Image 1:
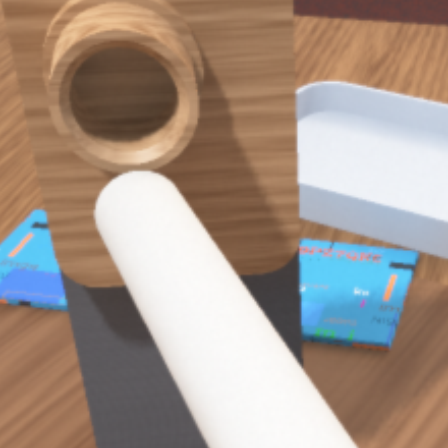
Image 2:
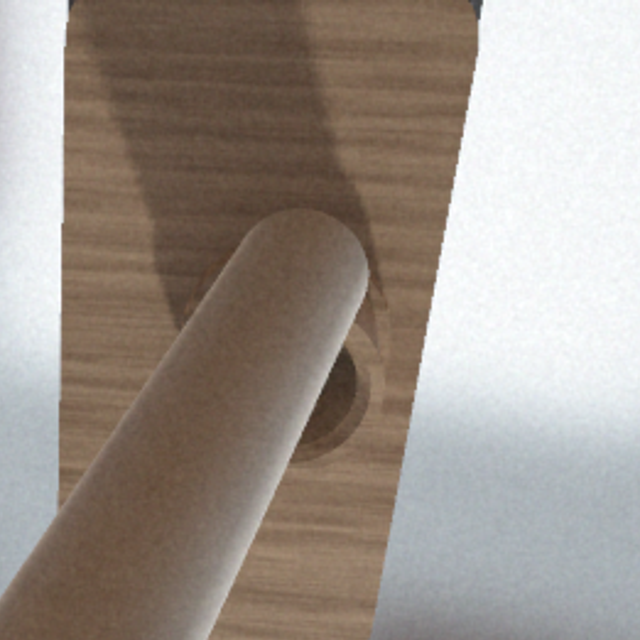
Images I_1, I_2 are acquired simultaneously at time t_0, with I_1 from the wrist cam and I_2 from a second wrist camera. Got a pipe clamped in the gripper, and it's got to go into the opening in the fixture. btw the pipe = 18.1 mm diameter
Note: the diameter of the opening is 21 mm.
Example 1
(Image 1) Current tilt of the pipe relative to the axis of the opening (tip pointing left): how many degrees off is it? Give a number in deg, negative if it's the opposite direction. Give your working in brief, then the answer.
Tip at x=139, y=213
50 mm back along its center line: x=212, y=334
If it were straight, that would be at x=145, y=353
The difference has a component of 67.3 px right
At about 6.11 px/mm, that's 67.3 / 6.11 = 11.0 mm
Its tail end leans asin(11.0 / 50) = 13° that way, so its tip points left
Answer: +13
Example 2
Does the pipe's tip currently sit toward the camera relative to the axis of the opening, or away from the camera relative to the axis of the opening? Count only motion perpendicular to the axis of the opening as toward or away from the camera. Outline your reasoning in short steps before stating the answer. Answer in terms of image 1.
Image 1: tip at x=139, y=213, opening at x=125, y=104
Image 2: tip at x=300, y=273, opening at x=285, y=391
Let g be the gap along the axis, d the offset away from image 1's camera, and s the offset to the right in image 1
s ≈ 2.2 mm
In image 1 it looks 20.9 mm out along the axis: 0.36 g + 0.93 d - 0.01 s = 20.9
In image 2 it looks -15.7 mm out along the axis: 0.45 g - 0.87 d - 0.2 s = -15.7
Solving: g = 5.5 mm, d = 20.4 mm
Answer: away
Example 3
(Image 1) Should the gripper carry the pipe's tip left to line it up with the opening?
yes
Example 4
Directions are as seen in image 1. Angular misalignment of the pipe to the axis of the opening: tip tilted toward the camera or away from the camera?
away
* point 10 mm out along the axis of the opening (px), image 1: x=125, y=125
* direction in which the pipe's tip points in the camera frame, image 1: [-0.41, -0.56, 0.72]
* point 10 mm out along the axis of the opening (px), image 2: x=285, y=423
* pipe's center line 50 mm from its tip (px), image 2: x=199, y=453
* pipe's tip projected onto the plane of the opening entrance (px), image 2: x=300, y=258
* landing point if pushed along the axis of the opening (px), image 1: x=139, y=200
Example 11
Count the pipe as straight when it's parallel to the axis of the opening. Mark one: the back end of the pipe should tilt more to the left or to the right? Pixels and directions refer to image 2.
right
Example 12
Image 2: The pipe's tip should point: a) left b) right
a
